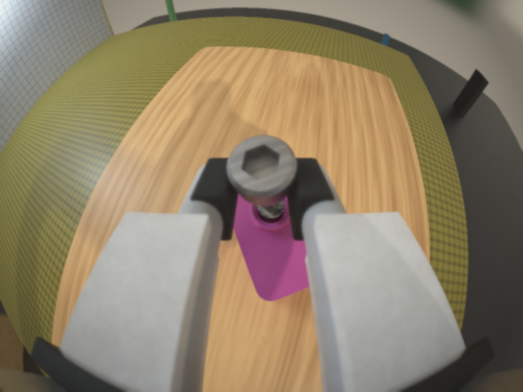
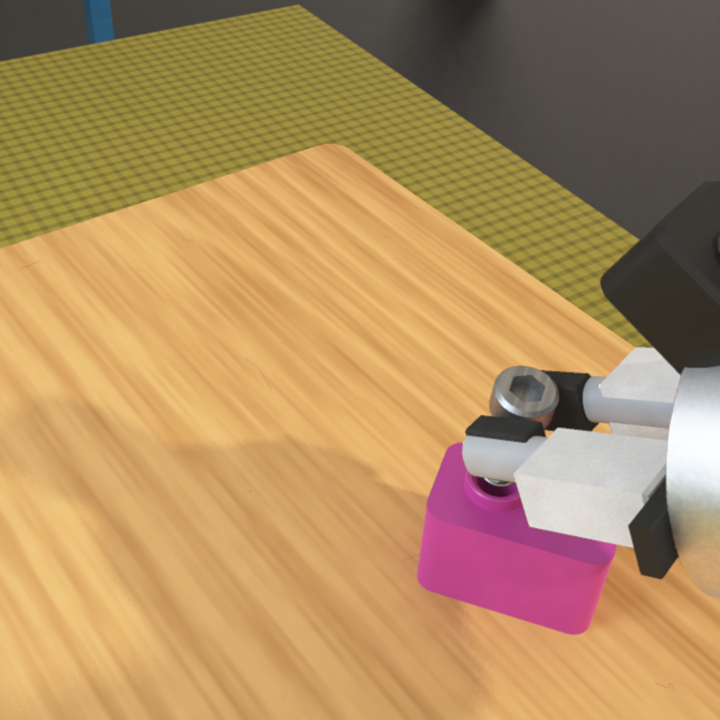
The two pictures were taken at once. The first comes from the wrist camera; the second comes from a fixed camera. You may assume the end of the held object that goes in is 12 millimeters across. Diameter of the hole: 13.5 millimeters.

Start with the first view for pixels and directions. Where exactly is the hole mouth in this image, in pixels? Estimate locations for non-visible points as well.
[271, 208]

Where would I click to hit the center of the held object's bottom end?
[271, 205]

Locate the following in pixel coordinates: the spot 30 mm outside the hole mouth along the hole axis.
[274, 173]

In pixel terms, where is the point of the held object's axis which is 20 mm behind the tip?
[267, 191]

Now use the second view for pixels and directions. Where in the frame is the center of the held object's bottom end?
[498, 471]

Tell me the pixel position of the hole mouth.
[498, 476]

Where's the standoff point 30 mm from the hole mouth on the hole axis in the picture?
[512, 408]

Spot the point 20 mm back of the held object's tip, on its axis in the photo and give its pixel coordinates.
[511, 435]

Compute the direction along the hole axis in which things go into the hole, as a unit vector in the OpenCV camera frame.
[-0.05, 0.75, 0.66]

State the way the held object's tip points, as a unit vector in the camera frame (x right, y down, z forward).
[-0.08, 0.63, 0.77]

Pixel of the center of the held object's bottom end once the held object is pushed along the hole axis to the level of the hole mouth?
[497, 476]

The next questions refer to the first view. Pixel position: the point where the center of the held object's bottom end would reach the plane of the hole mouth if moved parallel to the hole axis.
[271, 207]

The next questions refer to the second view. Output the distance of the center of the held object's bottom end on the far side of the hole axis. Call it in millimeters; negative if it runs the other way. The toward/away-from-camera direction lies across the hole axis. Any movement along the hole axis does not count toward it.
0.0

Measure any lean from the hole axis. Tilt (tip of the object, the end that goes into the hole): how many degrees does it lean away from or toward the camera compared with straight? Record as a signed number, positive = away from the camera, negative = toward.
9°

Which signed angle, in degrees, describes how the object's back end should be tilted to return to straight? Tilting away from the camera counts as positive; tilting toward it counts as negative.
+9°

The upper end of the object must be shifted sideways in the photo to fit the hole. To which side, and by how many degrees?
Left, 4°

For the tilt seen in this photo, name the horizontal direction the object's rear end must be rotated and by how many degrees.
Left, 4°
